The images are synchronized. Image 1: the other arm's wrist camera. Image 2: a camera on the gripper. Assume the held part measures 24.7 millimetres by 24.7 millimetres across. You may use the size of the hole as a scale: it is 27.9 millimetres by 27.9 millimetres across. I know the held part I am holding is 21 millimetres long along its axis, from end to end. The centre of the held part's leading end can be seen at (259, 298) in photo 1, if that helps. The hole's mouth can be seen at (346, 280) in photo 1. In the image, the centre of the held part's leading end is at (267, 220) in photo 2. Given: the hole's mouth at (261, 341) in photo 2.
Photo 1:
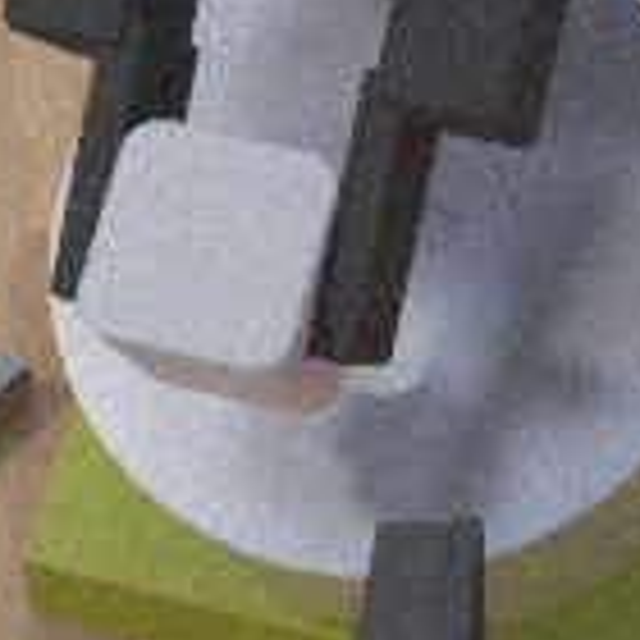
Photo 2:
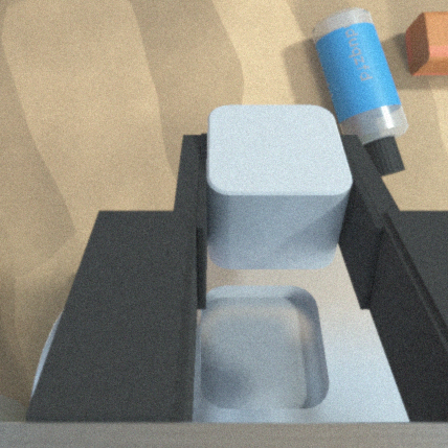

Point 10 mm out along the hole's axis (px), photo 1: (329, 251)
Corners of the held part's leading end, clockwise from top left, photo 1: (192, 181), (384, 223), (328, 418), (134, 373)
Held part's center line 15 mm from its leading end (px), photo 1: (222, 259)
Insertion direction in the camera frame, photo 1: [0.10, 0.27, 0.96]
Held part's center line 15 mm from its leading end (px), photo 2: (272, 168)
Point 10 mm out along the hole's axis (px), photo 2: (264, 322)
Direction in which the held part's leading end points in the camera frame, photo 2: [0.00, 0.77, 0.63]
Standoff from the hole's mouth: 28.0 mm
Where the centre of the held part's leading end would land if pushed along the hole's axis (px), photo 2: (259, 287)
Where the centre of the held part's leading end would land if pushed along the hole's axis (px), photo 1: (313, 376)
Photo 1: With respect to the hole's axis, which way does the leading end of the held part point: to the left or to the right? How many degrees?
Right, 1°
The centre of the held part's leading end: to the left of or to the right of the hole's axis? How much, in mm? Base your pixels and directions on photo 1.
Left, 3.9 mm
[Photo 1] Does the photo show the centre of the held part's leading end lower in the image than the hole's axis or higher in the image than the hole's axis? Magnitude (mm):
Lower, 12.9 mm
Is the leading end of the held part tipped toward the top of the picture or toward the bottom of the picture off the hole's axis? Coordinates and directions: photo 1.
Up
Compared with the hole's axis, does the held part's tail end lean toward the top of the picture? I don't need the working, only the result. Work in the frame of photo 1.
No
